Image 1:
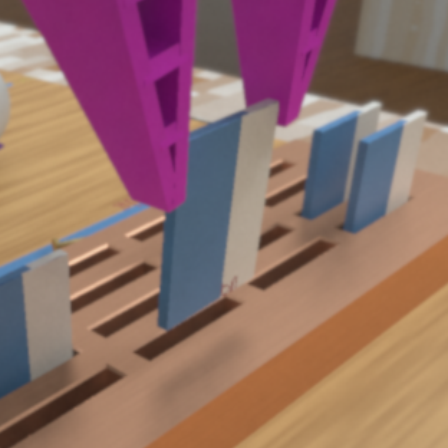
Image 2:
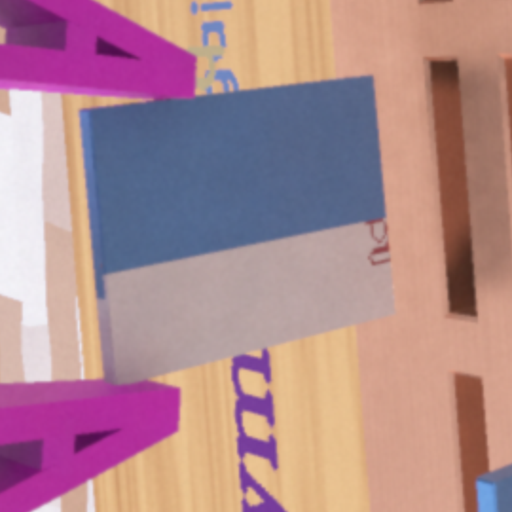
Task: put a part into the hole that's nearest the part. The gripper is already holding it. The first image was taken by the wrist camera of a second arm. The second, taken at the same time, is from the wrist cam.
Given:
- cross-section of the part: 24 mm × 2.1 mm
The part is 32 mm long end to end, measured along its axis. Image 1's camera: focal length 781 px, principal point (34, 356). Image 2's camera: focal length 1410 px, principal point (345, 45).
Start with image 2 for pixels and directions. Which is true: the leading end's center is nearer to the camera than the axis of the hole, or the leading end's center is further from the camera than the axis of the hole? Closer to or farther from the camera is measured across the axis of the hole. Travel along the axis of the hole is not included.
further

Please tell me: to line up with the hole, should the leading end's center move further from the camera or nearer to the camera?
nearer

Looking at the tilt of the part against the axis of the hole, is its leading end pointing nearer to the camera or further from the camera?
nearer

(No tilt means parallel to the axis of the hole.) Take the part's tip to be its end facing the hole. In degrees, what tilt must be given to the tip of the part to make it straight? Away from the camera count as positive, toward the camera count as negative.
+2°

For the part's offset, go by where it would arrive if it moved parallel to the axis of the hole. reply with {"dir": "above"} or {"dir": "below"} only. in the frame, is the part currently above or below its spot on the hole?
{"dir": "above"}

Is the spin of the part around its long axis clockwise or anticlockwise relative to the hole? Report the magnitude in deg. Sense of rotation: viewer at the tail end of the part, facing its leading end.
anticlockwise, 1°

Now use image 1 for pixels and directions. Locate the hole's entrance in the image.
(189, 325)

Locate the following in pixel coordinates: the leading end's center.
(207, 301)

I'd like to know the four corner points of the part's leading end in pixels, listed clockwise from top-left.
(156, 327), (243, 274), (253, 278), (166, 332)

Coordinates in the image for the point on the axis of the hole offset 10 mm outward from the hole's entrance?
(192, 276)

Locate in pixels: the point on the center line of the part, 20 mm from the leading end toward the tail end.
(219, 194)

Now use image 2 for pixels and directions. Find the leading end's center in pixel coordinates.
(379, 193)

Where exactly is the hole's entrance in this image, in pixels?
(450, 188)

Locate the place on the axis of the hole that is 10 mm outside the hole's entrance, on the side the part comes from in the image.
(377, 203)

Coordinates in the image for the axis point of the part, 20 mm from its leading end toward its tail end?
(212, 225)

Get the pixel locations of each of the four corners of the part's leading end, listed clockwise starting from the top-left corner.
(361, 75), (375, 74), (396, 313), (383, 311)

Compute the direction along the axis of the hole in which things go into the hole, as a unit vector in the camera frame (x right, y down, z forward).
[0.75, -0.08, 0.65]

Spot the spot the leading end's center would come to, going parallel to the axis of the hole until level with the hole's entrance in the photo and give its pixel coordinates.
(425, 184)

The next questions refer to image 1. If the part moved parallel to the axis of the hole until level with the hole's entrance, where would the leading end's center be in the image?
(204, 333)

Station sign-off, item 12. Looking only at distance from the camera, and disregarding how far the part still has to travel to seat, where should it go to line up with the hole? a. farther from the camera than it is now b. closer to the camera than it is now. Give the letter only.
a

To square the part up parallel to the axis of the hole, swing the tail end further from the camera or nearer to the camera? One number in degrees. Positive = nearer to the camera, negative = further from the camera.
-1
